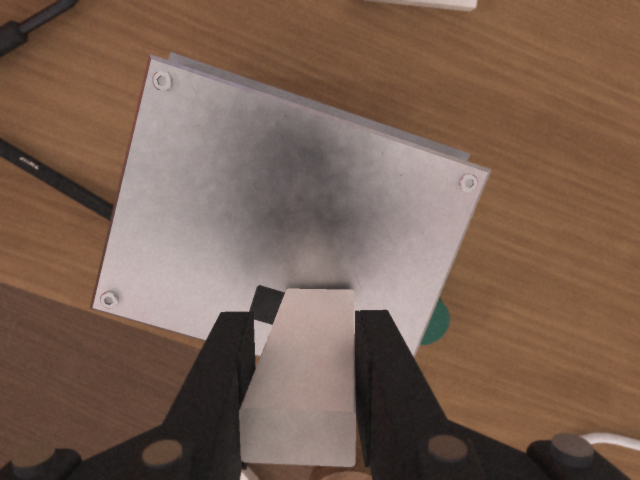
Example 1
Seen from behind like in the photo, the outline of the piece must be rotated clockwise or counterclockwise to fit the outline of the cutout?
clockwise
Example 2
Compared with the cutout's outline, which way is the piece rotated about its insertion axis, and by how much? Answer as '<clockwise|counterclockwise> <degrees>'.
counterclockwise 18
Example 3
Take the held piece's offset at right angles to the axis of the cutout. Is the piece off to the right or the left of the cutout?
It's off to the right.
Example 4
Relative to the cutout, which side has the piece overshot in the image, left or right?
Right
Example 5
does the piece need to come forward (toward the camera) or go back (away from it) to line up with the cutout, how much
back, 2 mm
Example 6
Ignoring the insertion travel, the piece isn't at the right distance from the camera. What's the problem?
It's too close to the camera.
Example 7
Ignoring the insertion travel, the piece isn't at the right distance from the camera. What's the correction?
Move it farther from the camera.
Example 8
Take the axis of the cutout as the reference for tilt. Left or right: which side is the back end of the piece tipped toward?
Left
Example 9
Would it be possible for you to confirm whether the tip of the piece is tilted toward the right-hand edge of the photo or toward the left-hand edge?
It is tilted toward the right-hand edge.
